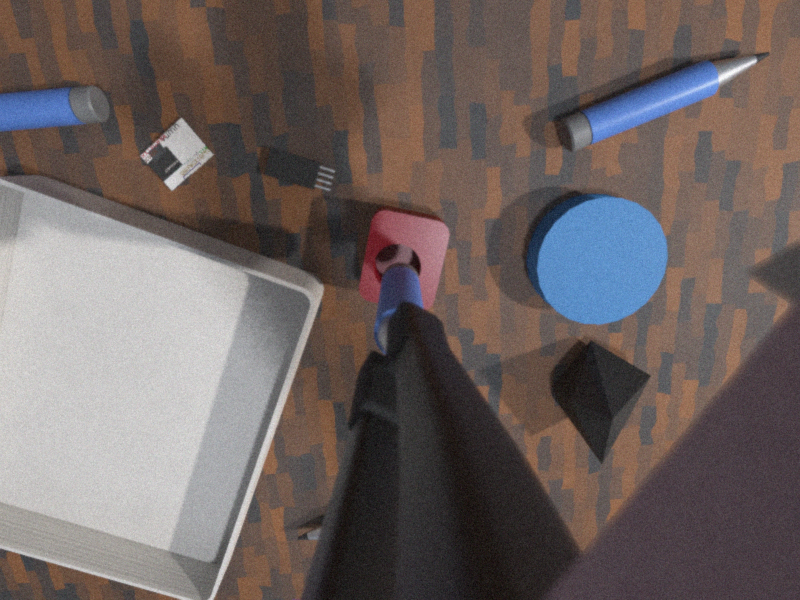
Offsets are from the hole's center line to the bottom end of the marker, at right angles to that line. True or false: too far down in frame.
True

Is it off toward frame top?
No

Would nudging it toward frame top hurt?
No

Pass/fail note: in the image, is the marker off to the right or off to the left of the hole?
Off to the right

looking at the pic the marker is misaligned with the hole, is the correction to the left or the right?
to the left
